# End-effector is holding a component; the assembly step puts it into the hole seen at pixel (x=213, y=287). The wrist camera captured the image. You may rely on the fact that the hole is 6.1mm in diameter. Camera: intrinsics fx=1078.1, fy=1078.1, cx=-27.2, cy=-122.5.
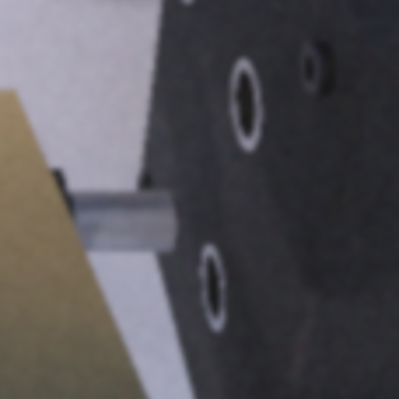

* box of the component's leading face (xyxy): [170, 199, 182, 242]
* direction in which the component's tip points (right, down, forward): [0.99, 0.03, 0.10]
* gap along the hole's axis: 5 mm
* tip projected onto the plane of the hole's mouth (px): (225, 219)
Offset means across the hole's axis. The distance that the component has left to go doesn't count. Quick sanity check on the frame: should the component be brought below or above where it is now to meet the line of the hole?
Below
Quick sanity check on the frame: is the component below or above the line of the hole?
Above
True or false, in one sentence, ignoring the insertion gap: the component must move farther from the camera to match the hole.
True, it must move farther from the camera.
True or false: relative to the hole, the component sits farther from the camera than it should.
False
